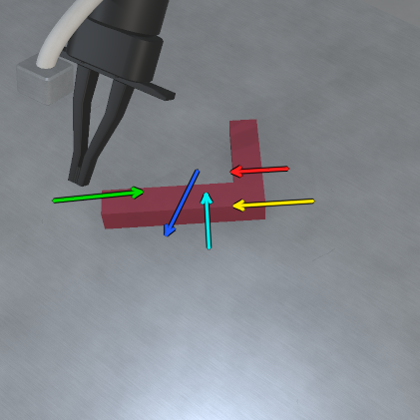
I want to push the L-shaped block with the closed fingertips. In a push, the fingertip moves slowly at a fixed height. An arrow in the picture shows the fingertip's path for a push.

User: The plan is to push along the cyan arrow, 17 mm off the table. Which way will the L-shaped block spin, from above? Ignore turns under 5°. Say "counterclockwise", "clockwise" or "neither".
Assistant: neither
